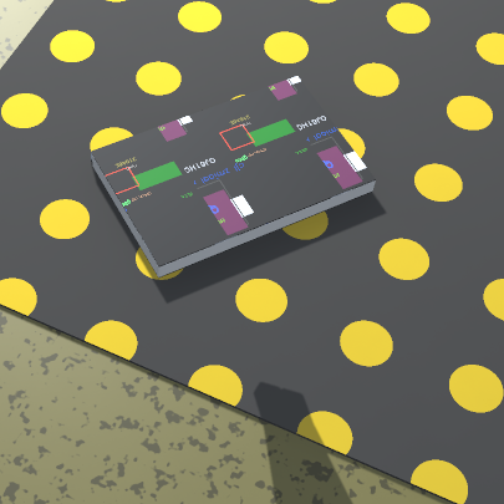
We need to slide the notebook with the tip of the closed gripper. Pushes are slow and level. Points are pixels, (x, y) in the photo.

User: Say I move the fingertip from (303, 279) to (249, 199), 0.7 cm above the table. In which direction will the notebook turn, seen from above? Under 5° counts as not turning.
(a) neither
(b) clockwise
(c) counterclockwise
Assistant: a
